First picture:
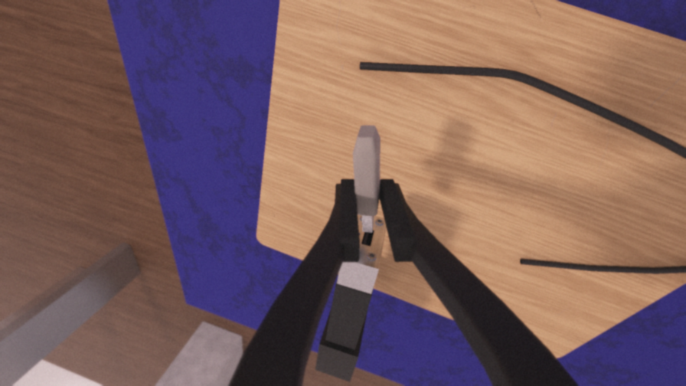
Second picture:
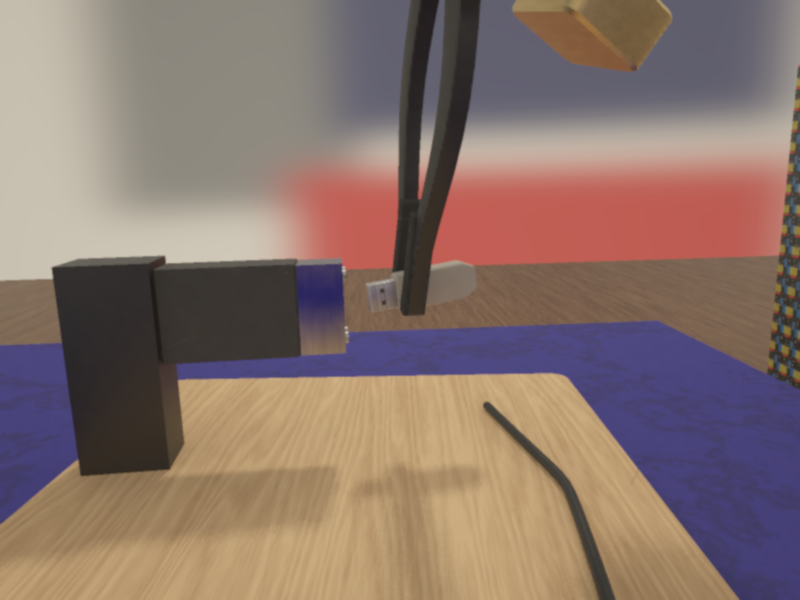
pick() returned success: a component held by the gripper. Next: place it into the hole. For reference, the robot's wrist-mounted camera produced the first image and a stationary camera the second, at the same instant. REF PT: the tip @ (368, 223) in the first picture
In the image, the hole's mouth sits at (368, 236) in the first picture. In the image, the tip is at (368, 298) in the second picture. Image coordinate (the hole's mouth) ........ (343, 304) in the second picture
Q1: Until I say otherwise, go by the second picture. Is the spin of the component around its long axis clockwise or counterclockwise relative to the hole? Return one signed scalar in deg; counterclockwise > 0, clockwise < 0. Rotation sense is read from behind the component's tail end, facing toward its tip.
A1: 4
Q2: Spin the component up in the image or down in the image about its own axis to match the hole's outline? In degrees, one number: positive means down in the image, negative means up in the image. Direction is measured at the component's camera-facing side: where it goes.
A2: -4
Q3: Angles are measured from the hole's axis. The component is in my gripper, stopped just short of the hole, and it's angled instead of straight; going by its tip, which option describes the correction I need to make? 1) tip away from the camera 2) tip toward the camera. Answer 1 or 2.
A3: 1
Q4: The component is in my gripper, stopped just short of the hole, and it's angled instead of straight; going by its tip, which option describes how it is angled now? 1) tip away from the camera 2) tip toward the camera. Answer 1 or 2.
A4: 2
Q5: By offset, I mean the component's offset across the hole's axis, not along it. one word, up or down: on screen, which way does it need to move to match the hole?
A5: down
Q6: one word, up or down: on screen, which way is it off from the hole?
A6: up
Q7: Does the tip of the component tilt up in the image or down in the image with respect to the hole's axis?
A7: Down
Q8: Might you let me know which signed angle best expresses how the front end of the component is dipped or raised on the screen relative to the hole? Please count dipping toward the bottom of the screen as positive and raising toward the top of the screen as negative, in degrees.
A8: +9°
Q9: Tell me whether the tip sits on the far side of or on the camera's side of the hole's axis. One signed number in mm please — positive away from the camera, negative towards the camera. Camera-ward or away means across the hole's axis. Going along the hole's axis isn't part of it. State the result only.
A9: 0.7
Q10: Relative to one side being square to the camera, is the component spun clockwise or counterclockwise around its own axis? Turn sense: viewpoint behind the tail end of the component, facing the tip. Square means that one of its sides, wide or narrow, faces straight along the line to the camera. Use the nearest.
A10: Counterclockwise
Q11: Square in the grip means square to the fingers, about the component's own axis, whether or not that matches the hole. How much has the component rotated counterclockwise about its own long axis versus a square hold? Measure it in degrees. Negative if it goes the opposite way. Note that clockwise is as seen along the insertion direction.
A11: -11
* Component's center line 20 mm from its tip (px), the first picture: (368, 190)
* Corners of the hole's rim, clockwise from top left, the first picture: (365, 228), (374, 230), (370, 246), (361, 243)
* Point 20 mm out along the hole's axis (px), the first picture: (375, 205)
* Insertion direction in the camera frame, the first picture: [-0.13, 0.82, 0.55]
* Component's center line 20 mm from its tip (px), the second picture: (413, 288)
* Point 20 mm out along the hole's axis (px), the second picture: (391, 302)
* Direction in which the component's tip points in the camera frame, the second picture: [-0.95, 0.20, -0.25]
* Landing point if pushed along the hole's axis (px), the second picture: (343, 299)
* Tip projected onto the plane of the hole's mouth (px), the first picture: (365, 238)
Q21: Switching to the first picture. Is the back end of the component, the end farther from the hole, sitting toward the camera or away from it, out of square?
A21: Toward the camera
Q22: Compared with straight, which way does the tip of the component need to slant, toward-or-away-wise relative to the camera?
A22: Toward the camera
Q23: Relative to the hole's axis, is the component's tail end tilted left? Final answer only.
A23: Yes
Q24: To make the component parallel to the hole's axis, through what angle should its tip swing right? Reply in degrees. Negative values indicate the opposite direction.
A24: -10
